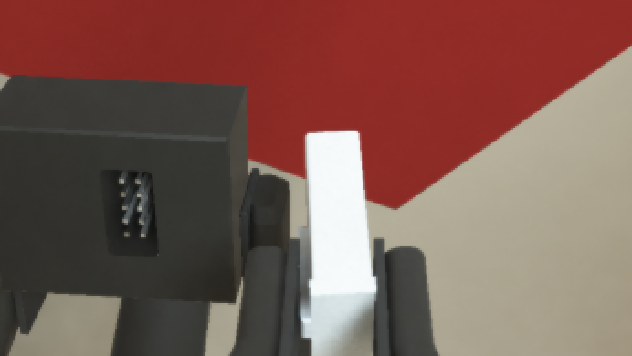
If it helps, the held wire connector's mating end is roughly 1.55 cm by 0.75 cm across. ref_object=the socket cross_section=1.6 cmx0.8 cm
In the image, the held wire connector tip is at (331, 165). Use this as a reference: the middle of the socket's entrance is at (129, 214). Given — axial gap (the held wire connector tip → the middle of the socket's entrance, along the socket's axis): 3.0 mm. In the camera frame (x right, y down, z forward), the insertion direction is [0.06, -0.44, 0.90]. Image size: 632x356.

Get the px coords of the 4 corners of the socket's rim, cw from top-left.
(99, 169), (152, 172), (159, 257), (108, 254)
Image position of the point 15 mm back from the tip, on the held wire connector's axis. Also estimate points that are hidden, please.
(337, 254)
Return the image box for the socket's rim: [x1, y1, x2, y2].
[99, 169, 159, 257]
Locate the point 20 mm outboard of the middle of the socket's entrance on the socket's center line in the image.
(91, 302)
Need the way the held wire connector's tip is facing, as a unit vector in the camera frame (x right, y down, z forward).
[-0.08, -0.71, 0.70]
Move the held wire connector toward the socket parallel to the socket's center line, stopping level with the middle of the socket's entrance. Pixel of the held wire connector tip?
(333, 153)
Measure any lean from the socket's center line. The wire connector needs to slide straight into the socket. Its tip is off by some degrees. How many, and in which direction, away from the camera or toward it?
16 degrees, toward the camera.
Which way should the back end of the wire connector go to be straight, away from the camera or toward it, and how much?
Toward the camera, 16 degrees.
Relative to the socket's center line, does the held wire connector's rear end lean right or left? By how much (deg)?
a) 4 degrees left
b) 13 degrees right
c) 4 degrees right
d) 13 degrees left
b
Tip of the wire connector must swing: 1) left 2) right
2
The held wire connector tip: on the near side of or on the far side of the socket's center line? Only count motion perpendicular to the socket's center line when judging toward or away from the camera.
near side
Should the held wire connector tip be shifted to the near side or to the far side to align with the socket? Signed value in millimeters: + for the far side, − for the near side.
21.0
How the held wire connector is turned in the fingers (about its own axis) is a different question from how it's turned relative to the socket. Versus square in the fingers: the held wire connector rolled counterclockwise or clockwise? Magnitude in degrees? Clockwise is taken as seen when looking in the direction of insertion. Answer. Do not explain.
1 degree clockwise
